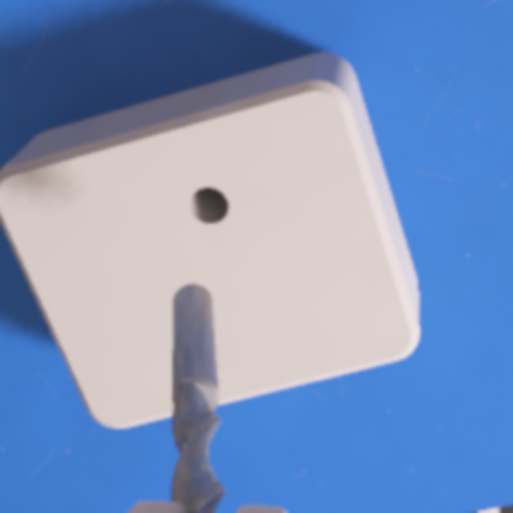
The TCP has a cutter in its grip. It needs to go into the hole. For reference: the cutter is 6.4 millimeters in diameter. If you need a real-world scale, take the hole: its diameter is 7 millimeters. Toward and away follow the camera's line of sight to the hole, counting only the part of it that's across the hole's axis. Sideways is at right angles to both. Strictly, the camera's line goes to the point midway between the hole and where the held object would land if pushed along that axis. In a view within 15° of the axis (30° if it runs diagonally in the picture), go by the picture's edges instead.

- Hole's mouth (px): [209, 205]
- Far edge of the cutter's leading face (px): [187, 313]
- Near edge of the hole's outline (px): [216, 188]
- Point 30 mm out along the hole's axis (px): [178, 273]
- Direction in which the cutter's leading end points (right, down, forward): [-0.16, -0.42, 0.89]
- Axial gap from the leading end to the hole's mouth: 22.4 mm
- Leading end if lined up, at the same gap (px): [187, 254]
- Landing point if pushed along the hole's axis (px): [214, 247]
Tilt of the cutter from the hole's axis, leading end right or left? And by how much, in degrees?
Left, 10°
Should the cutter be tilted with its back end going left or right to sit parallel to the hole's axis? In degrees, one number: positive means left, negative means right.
10
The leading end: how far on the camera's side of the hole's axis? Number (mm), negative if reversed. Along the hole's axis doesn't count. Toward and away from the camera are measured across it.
-7.1
